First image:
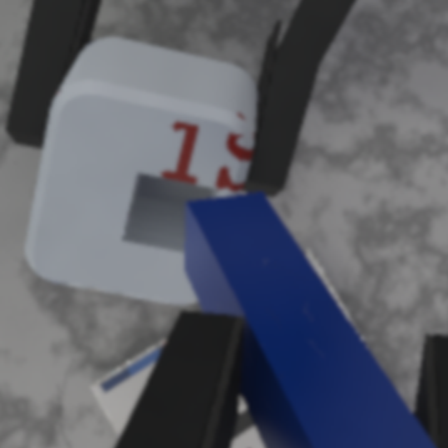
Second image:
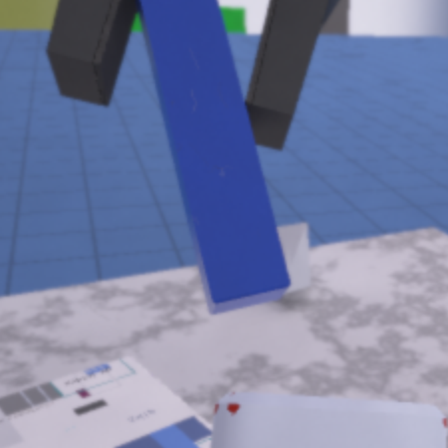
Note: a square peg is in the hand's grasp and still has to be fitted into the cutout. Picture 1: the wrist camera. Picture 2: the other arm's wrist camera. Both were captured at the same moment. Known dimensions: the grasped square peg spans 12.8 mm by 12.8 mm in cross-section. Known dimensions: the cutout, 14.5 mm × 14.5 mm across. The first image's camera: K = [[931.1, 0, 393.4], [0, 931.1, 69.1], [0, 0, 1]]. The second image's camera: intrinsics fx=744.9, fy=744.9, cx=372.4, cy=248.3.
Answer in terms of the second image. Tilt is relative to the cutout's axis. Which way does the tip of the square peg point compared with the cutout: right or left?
Right
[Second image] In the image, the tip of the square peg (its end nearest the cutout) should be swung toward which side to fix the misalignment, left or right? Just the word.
left
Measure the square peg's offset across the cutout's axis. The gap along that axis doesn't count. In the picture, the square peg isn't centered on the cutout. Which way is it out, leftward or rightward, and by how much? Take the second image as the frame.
Leftward, 9.5 mm
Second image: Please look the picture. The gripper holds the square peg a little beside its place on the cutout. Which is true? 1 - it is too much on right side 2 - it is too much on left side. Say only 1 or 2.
2
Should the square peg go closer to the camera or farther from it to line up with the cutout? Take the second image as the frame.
Farther
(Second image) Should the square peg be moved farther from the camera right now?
Yes
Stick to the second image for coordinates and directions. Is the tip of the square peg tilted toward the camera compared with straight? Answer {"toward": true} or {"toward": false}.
{"toward": false}
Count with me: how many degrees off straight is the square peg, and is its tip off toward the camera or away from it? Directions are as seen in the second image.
3 degrees, away from the camera.
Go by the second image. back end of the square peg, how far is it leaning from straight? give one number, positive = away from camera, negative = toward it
-3°
